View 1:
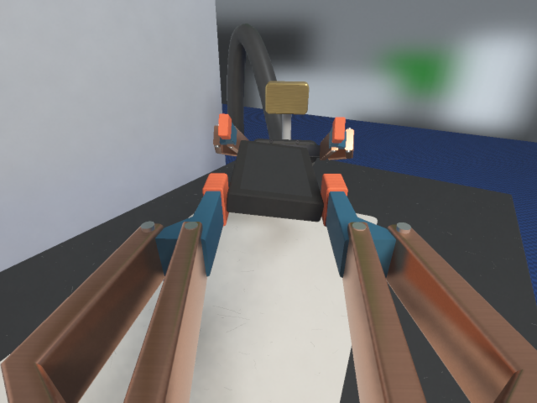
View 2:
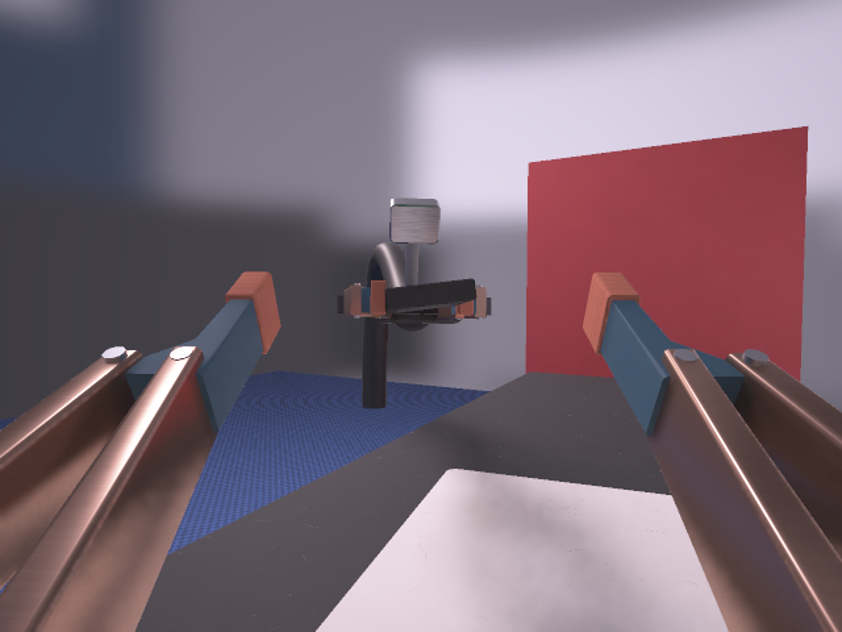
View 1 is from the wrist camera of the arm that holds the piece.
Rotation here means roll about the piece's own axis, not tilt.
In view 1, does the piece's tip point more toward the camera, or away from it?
away
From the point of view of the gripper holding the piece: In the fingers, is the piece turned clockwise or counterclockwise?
clockwise
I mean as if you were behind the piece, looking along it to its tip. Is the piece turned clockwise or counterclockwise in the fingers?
clockwise
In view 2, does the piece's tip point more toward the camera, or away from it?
toward
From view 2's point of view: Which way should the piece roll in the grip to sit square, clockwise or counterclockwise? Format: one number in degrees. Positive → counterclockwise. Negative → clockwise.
-8
